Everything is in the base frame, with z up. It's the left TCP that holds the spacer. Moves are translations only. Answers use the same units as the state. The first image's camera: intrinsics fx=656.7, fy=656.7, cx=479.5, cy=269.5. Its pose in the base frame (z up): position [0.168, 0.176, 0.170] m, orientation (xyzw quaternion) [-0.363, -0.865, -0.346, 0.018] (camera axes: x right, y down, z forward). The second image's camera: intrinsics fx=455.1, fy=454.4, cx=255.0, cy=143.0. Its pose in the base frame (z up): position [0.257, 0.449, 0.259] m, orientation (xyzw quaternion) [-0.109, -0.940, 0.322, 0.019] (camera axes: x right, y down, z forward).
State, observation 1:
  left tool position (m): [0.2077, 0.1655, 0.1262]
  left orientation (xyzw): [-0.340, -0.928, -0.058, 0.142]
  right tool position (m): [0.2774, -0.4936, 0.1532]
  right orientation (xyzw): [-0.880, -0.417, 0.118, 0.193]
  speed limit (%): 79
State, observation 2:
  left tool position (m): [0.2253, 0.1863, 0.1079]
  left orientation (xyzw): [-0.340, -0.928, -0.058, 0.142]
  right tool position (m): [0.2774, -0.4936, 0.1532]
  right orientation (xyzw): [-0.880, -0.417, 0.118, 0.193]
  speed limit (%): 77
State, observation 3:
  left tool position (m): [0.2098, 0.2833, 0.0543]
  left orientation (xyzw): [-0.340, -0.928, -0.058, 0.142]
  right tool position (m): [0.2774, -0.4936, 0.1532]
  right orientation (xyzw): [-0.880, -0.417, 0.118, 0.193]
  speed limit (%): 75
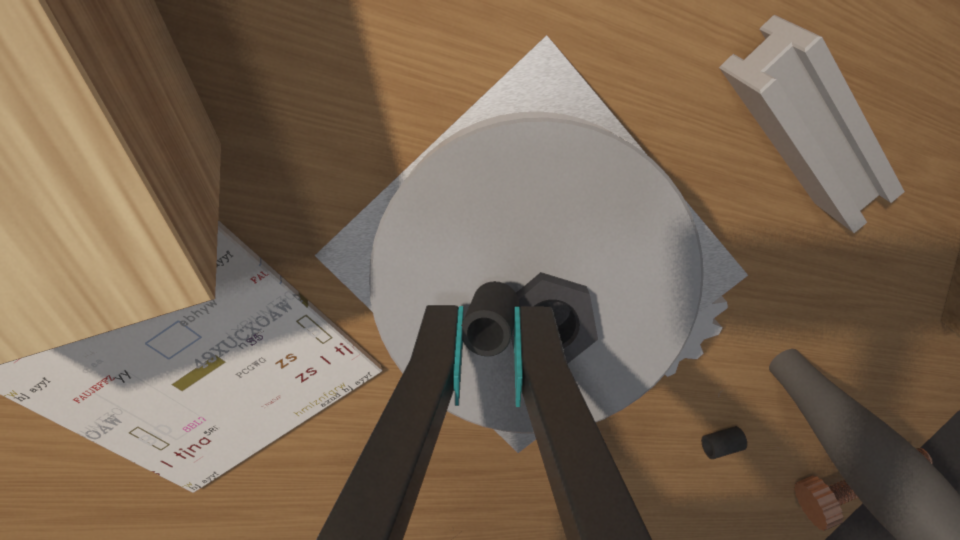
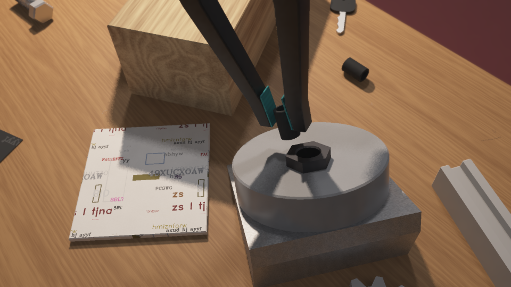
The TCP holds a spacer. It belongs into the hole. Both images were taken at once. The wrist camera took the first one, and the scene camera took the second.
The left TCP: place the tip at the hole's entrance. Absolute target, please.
[0.2041, 0.2996, 0.0577]
